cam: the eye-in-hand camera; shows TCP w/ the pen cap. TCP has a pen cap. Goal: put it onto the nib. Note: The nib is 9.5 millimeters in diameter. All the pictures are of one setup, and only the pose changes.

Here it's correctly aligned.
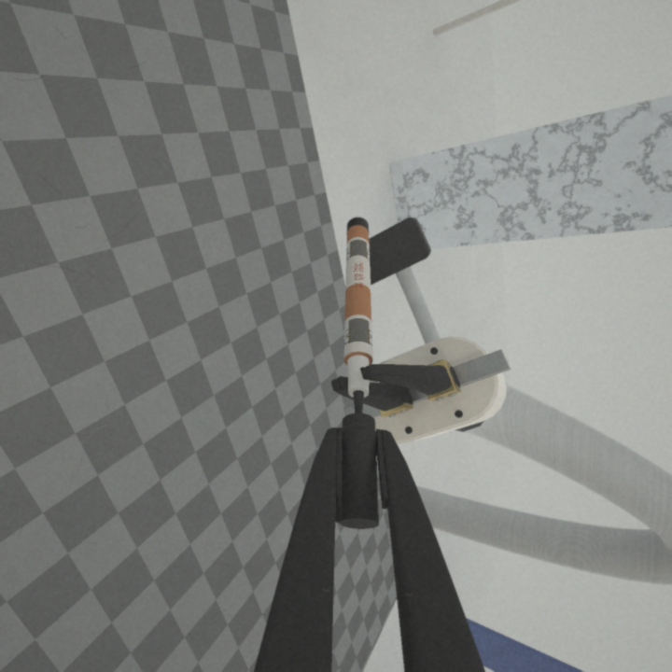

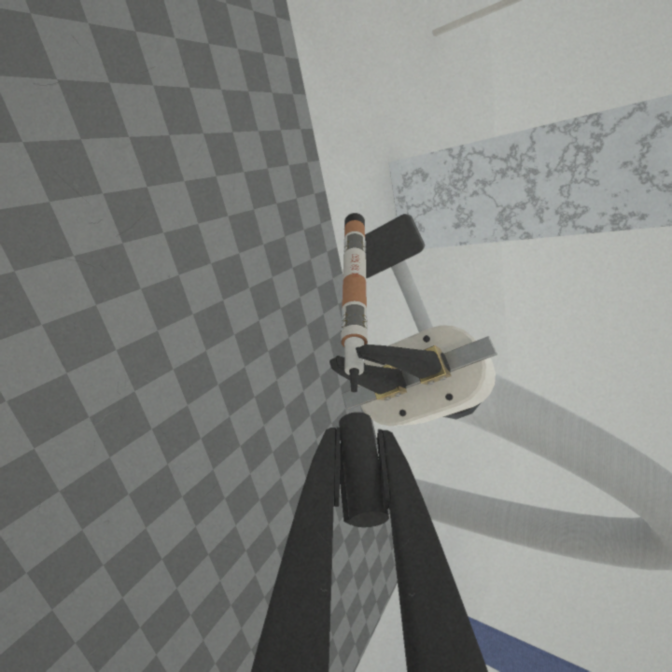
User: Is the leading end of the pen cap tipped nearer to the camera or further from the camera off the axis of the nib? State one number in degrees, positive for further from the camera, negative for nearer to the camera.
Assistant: 5.9
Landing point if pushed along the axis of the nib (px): (355, 381)
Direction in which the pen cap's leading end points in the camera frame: [-0.08, -0.69, 0.72]
